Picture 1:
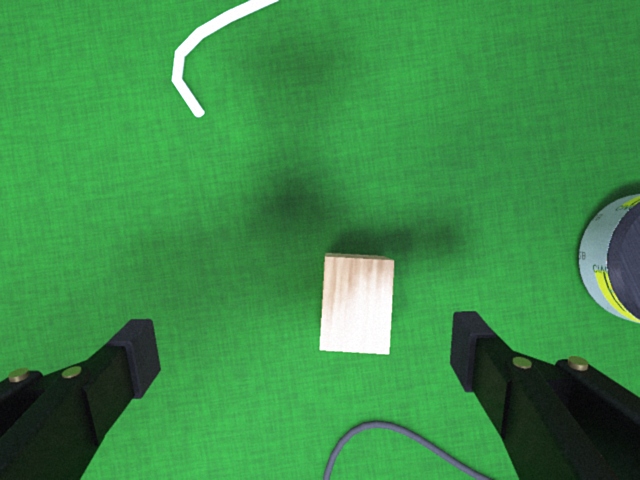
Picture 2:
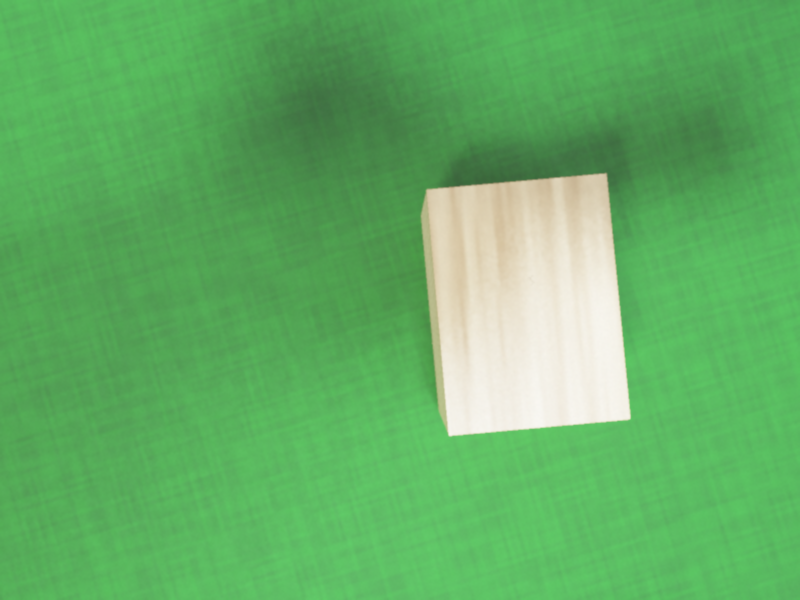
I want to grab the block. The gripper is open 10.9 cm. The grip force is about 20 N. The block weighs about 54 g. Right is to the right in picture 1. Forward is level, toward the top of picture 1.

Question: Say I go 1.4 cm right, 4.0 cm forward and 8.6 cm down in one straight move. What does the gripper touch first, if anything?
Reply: Nothing
